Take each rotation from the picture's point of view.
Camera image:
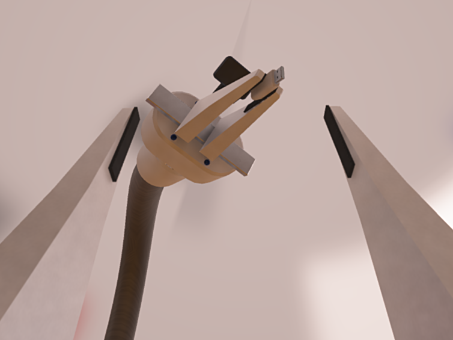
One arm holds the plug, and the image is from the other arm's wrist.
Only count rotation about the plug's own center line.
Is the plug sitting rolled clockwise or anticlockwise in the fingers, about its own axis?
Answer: Anticlockwise
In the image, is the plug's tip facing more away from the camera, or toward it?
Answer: Toward
